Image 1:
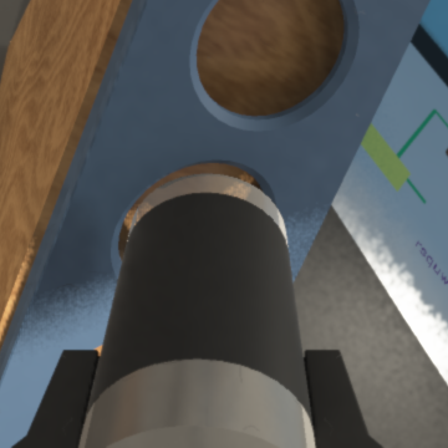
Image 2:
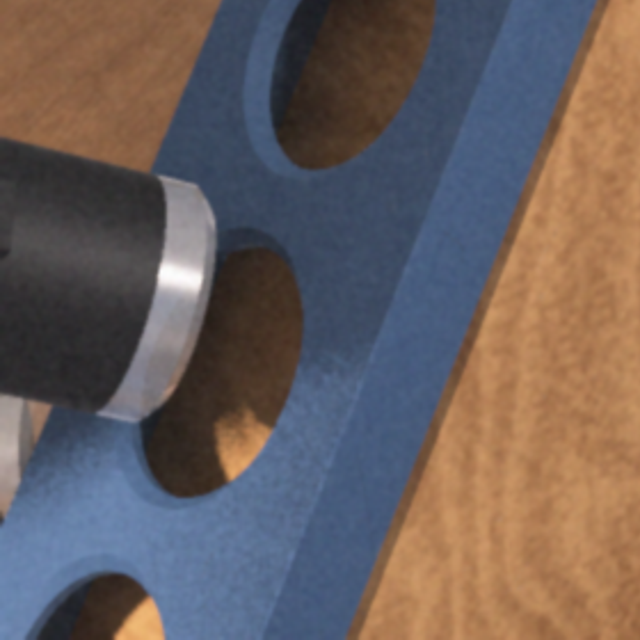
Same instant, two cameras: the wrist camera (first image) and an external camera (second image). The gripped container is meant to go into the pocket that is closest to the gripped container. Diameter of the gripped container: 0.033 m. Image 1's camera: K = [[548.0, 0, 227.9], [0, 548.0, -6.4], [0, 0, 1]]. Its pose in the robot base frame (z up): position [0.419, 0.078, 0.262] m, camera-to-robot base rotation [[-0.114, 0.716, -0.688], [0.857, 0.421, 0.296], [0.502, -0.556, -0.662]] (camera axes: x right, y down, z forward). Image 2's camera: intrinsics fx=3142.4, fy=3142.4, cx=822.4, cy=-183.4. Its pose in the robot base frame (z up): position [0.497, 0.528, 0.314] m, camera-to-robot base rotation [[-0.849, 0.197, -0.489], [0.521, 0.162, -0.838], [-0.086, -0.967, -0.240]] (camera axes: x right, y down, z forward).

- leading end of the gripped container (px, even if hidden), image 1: (208,232)
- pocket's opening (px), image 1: (197,234)
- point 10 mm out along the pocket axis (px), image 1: (211,267)
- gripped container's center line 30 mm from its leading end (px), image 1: (201,367)
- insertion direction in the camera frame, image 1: [-0.34, -0.32, 0.89]
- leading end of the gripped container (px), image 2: (175,305)
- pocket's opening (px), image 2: (206,366)
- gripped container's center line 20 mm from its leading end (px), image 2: (34,272)
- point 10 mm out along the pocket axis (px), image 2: (149,346)
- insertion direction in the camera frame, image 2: [0.64, 0.38, 0.67]
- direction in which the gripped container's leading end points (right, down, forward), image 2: [0.86, 0.28, 0.42]
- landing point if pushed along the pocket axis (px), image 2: (214,319)
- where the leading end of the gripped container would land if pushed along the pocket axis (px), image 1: (198,210)
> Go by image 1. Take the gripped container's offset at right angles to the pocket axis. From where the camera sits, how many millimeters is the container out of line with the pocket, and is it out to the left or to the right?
2 mm, to the right
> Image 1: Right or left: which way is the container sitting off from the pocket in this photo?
right
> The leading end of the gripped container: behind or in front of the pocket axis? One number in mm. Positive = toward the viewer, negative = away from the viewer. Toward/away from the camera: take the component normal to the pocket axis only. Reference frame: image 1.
+6
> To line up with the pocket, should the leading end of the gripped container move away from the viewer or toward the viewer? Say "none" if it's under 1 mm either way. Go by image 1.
away
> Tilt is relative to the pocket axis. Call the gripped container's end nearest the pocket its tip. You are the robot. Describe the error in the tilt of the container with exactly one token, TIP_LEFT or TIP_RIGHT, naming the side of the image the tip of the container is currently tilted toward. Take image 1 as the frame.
TIP_RIGHT
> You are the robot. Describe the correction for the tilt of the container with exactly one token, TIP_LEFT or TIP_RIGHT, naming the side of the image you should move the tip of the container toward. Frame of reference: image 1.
TIP_LEFT
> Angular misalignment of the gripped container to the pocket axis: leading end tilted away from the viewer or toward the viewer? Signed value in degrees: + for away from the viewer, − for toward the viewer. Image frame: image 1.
+7
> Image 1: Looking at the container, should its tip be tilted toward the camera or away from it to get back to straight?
toward
